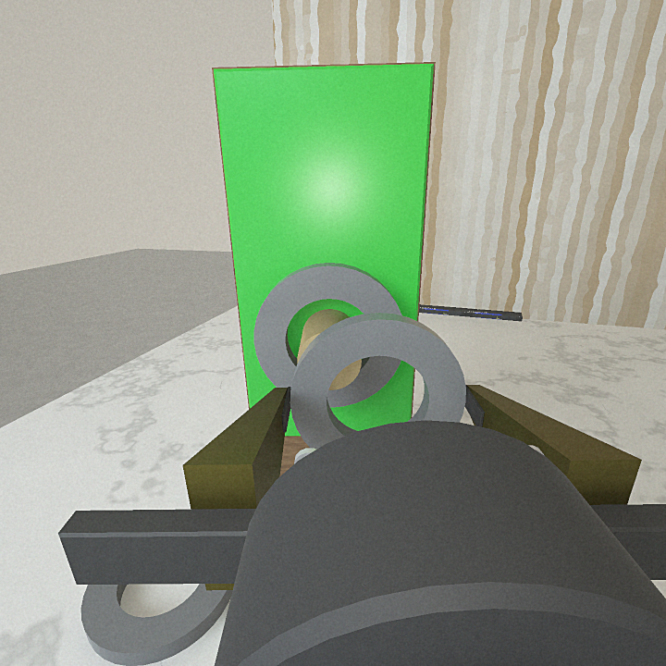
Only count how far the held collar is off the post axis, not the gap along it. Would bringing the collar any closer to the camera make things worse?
No
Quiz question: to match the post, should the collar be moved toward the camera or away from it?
Toward it
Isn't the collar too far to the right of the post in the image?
Yes
